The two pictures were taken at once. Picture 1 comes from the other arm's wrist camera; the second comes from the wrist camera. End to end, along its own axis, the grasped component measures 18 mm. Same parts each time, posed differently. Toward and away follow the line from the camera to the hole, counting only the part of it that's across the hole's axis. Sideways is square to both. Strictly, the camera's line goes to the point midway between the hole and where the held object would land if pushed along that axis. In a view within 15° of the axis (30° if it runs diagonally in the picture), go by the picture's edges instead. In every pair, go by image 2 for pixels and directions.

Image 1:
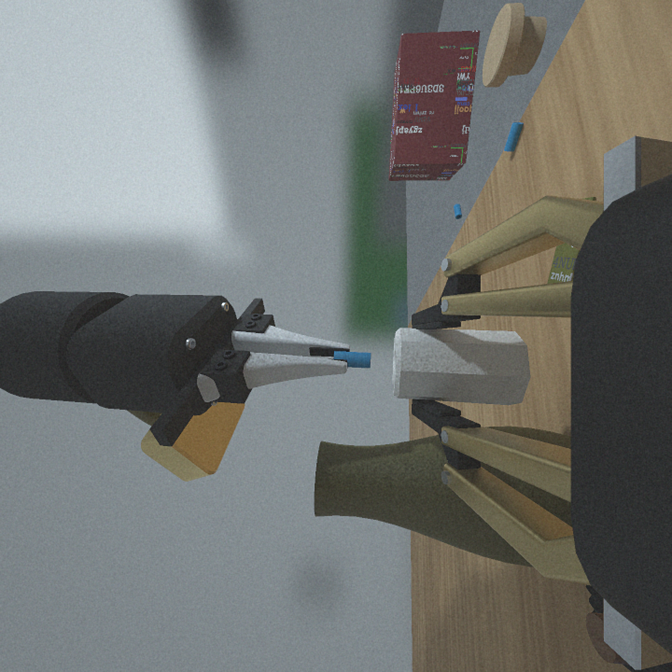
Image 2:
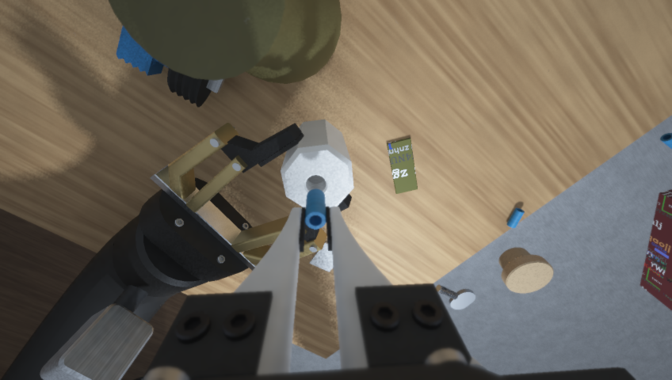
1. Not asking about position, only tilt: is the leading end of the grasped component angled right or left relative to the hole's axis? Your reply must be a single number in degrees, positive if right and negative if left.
0

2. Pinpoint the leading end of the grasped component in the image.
(315, 197)

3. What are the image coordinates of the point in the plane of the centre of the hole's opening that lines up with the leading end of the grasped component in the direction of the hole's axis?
(315, 185)

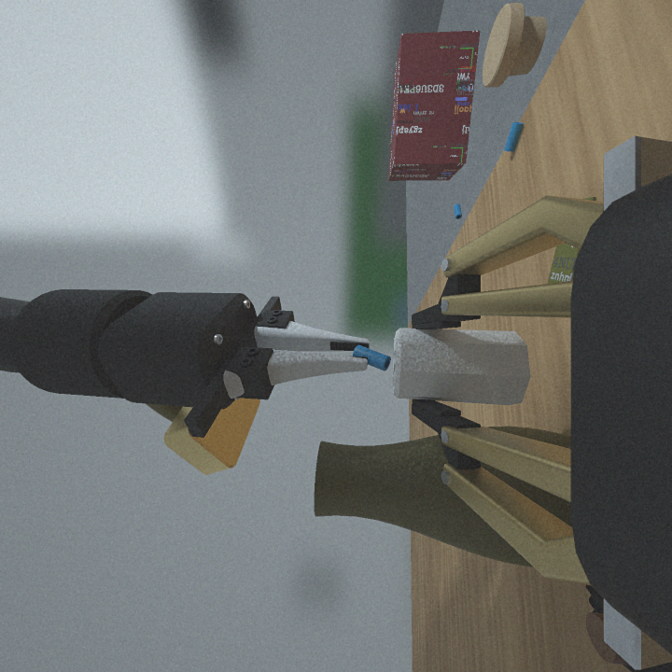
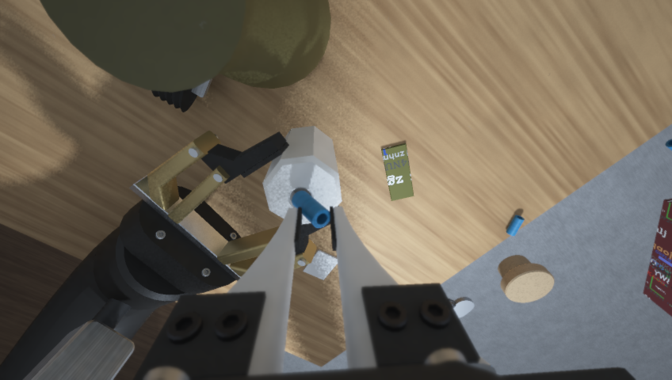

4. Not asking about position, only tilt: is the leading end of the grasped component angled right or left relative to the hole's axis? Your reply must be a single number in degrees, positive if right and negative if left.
-29

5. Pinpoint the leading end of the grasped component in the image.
(300, 199)

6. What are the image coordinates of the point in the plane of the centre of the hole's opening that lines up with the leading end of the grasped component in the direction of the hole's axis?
(300, 195)

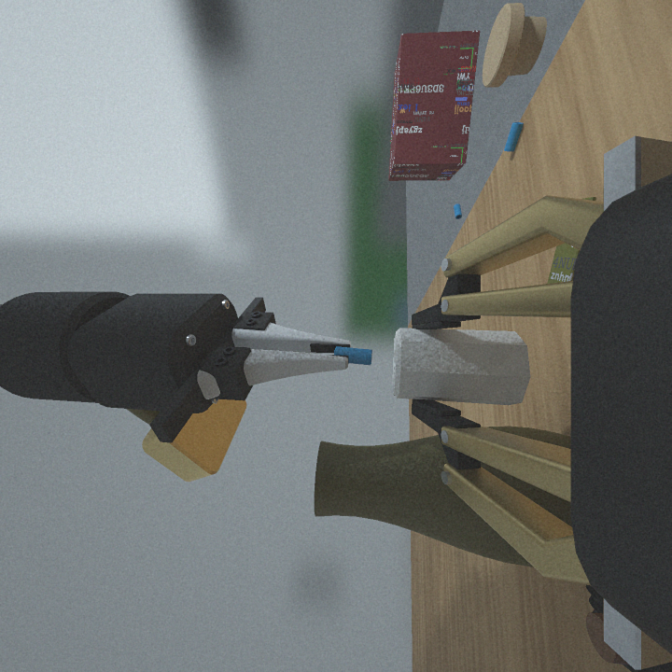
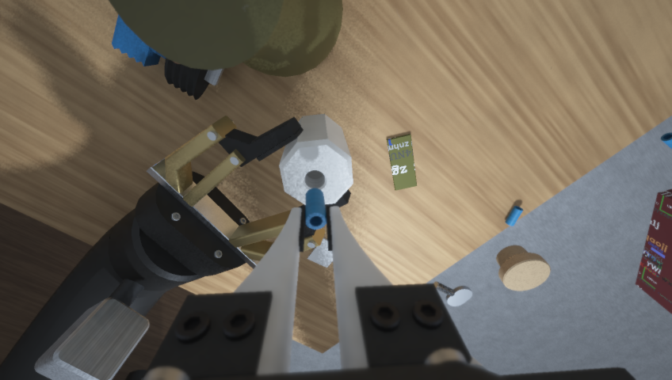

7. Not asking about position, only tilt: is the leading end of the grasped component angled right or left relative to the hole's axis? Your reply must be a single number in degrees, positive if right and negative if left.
-2

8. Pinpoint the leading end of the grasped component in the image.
(314, 196)

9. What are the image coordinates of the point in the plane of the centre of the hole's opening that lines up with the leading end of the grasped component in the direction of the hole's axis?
(314, 184)

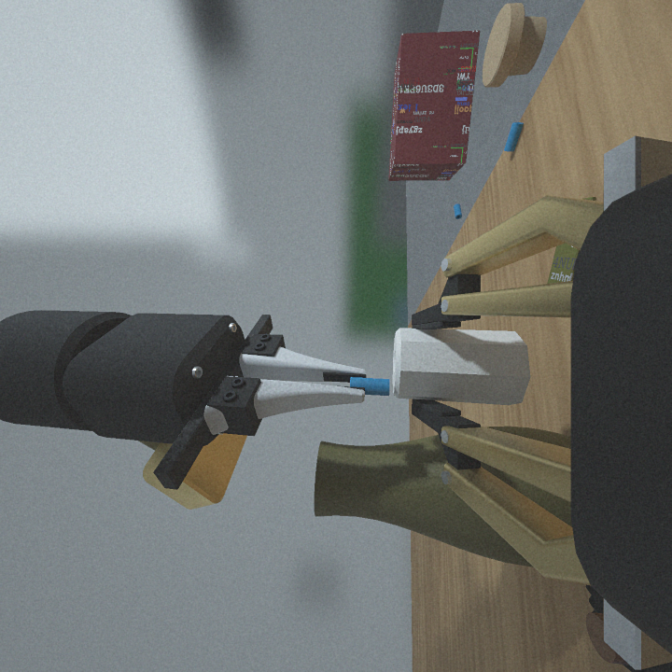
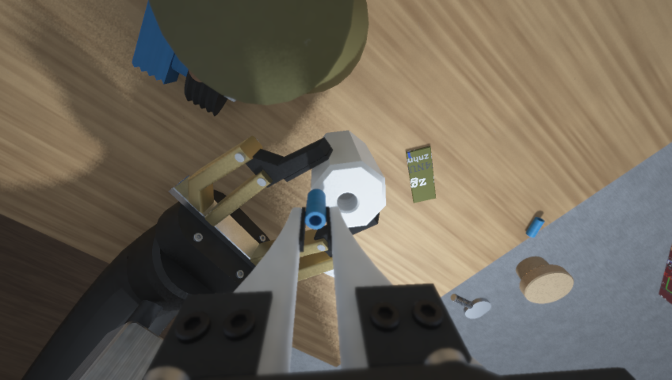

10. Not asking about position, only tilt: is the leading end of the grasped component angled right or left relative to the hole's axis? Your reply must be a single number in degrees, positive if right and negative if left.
+1

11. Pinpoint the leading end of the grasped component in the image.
(316, 196)

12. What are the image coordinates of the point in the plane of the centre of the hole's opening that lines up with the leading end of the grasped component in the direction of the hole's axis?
(316, 194)

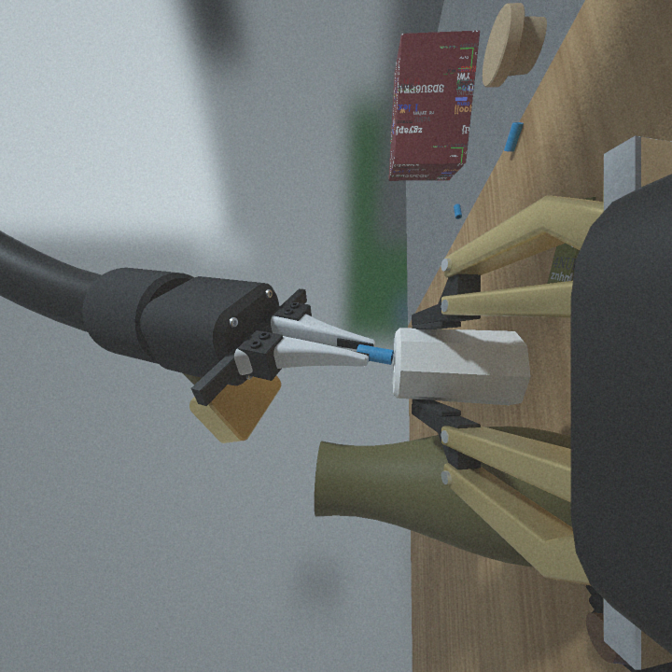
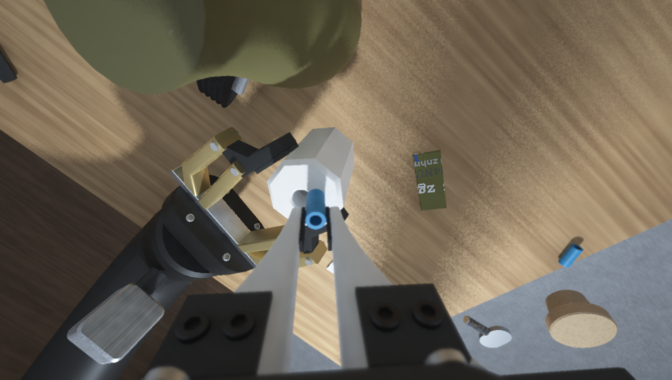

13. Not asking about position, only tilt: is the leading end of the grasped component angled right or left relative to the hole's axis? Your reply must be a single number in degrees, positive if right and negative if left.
-11

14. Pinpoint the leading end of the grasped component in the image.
(315, 197)

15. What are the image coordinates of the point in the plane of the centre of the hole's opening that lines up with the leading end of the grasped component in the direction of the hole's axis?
(316, 195)
